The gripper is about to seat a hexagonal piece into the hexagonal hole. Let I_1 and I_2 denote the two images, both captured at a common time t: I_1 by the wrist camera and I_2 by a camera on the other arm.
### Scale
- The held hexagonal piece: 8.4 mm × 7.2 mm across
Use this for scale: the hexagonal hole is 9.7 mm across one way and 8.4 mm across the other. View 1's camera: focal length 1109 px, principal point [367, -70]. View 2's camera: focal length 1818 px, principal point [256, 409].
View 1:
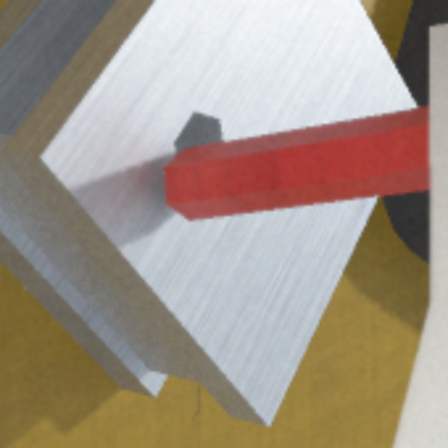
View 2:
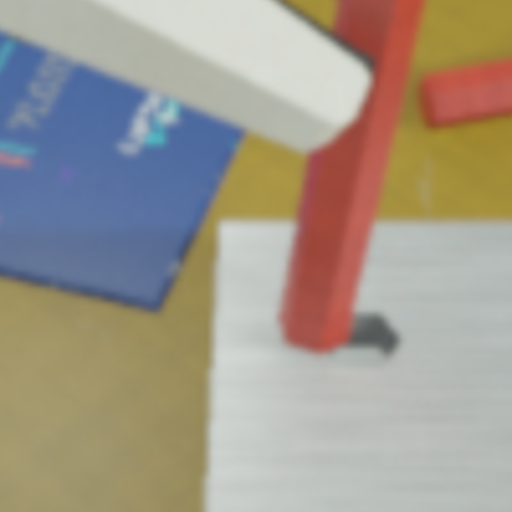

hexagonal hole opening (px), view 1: [200, 149]
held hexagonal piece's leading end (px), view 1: [182, 185]
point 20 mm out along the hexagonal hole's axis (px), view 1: [335, 161]
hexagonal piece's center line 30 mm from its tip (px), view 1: [399, 152]
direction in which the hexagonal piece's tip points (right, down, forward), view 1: [-0.84, 0.23, 0.50]
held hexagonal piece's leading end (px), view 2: [310, 334]
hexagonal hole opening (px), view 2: [359, 340]
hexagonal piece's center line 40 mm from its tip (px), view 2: [374, 31]
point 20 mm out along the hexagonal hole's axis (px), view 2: [363, 213]
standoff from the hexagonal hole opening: 1 mm
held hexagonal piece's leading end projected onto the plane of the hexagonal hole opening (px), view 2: [311, 338]
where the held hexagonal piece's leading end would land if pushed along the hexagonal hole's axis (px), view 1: [177, 184]
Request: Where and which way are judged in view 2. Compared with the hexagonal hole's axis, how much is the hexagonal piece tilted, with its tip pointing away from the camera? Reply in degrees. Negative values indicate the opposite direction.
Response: -6.7
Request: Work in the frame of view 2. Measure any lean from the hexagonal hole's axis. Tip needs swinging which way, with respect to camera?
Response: Away from the camera.
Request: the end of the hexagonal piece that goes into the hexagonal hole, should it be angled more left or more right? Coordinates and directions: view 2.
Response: right
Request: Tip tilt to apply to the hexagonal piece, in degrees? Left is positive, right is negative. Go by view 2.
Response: -8.8°
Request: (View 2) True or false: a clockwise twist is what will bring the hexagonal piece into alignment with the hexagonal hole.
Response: False
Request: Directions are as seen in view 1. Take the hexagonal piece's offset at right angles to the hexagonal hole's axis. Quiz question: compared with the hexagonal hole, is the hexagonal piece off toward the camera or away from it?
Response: Toward it
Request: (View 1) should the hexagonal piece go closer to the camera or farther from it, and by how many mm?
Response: farther from the camera, 3 mm
